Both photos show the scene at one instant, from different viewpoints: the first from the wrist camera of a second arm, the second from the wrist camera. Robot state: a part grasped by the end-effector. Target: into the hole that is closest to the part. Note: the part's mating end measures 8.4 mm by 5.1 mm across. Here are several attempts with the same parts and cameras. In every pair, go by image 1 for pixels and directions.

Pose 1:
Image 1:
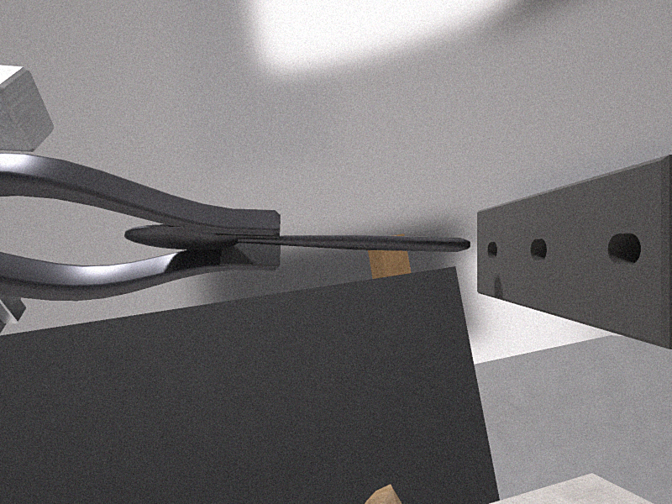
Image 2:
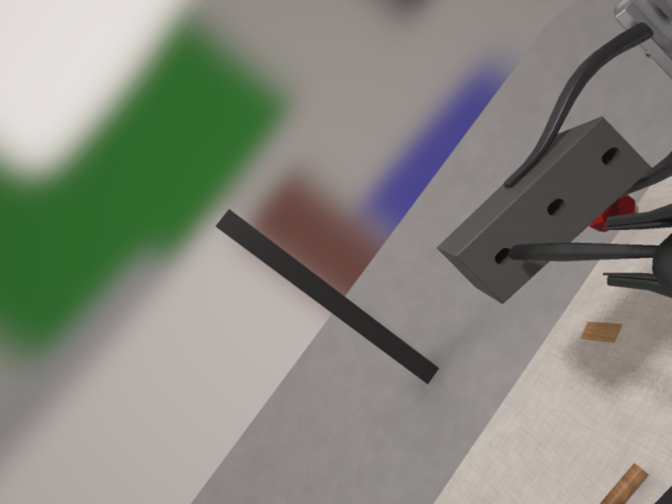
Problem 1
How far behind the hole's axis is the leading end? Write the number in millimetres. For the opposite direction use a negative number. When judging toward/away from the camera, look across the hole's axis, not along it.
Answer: -3
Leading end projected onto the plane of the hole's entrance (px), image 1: (494, 245)
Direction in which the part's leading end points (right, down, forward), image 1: [0.99, 0.02, 0.11]

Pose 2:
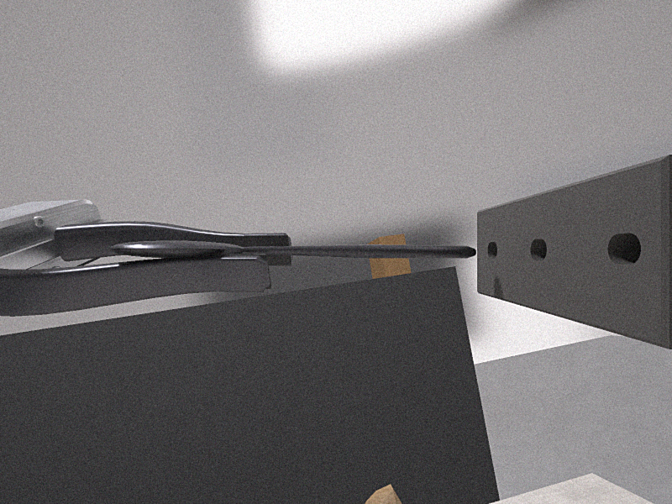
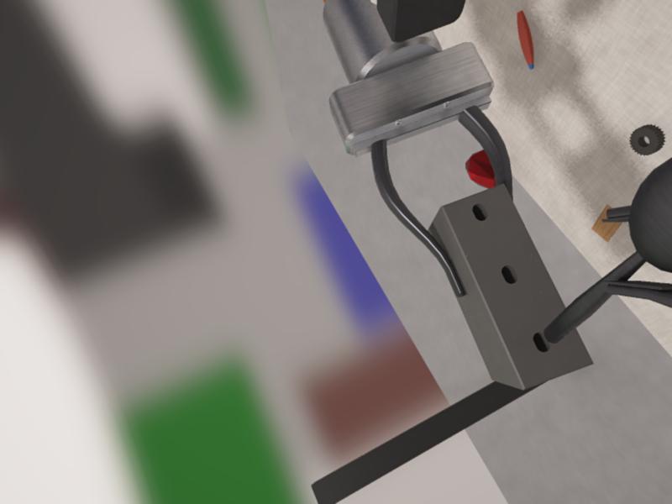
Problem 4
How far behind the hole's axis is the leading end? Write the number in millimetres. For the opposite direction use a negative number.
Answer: -2
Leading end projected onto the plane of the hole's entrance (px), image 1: (494, 252)
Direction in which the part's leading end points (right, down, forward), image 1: [0.96, 0.01, 0.27]

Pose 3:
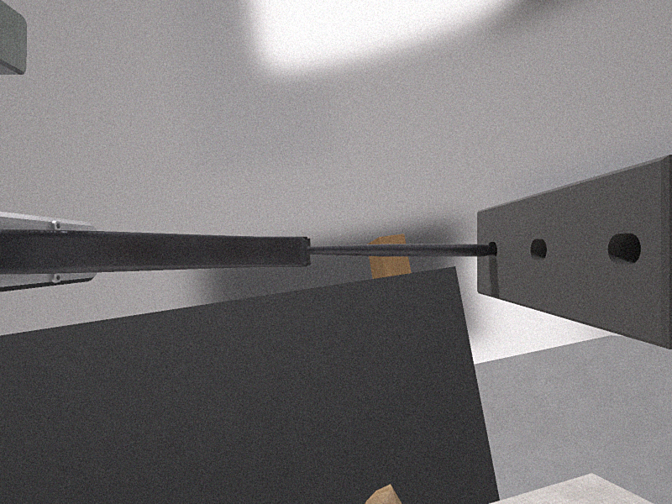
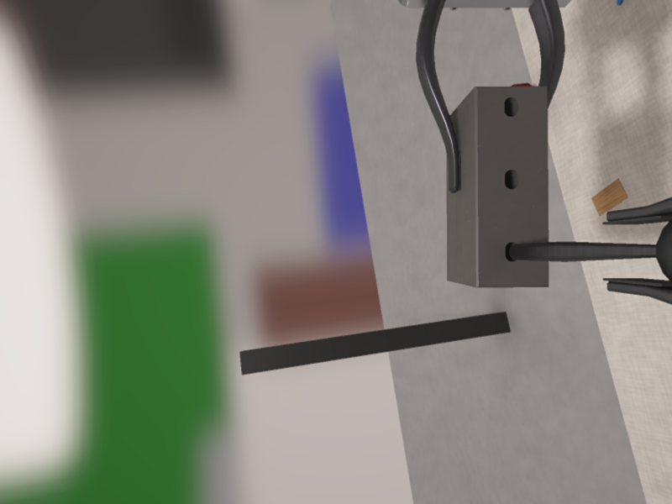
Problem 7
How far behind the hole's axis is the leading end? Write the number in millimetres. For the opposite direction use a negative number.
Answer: 0
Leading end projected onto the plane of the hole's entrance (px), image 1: (492, 250)
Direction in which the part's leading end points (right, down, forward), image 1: [1.00, 0.00, 0.00]

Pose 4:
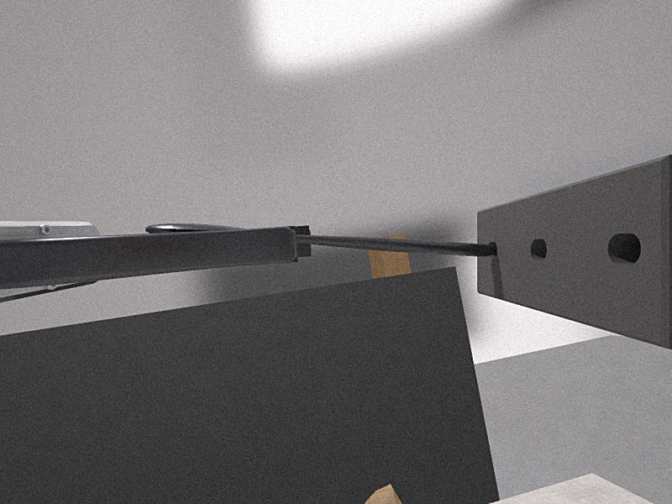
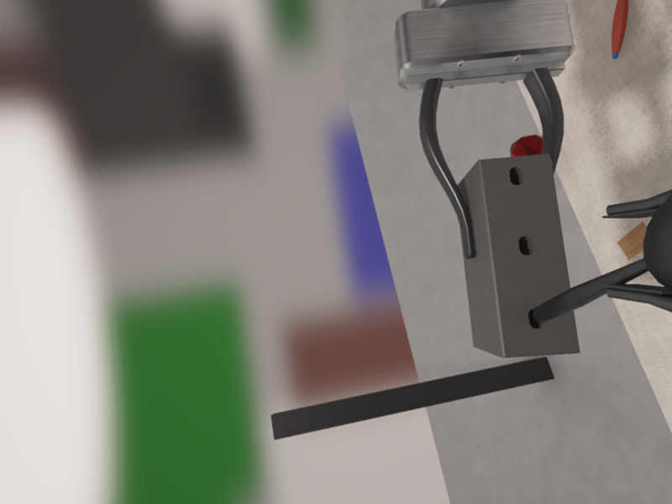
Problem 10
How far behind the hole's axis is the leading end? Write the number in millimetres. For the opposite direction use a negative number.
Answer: -1
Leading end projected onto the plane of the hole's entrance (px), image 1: (493, 251)
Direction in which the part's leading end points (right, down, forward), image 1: [0.98, 0.06, 0.19]

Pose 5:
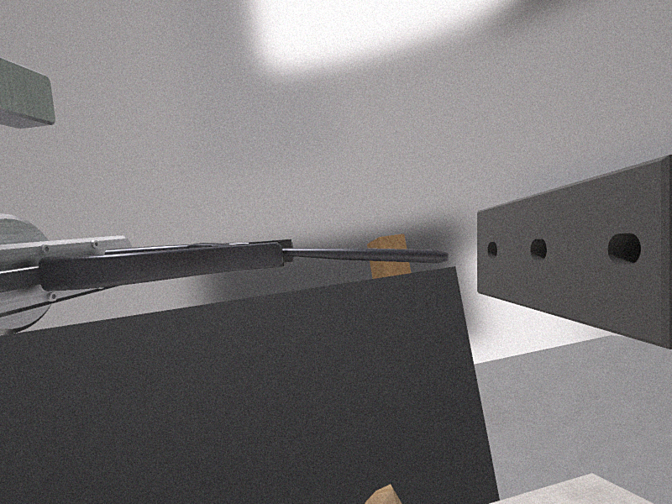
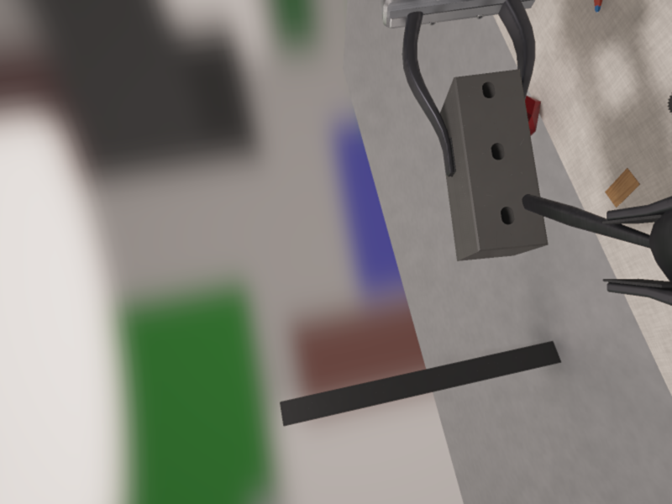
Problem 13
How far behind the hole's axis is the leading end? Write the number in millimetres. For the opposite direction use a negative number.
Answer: -3
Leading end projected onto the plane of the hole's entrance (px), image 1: (495, 256)
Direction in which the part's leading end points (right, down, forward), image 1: [0.93, 0.03, -0.38]
